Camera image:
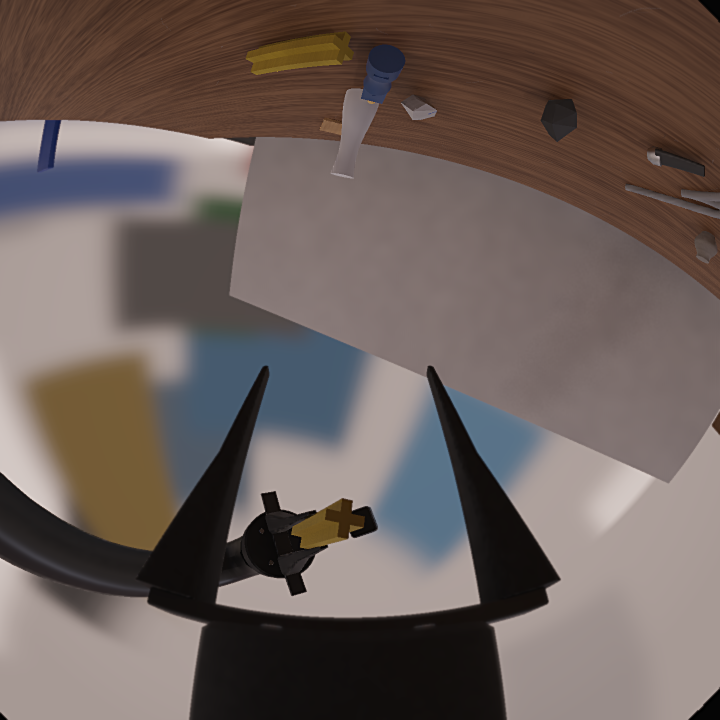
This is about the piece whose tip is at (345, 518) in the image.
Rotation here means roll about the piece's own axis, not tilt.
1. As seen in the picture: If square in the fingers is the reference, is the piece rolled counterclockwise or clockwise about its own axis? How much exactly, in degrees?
Clockwise, 27.2°
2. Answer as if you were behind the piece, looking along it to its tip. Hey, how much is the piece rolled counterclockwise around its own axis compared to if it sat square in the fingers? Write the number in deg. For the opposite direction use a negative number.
27.2
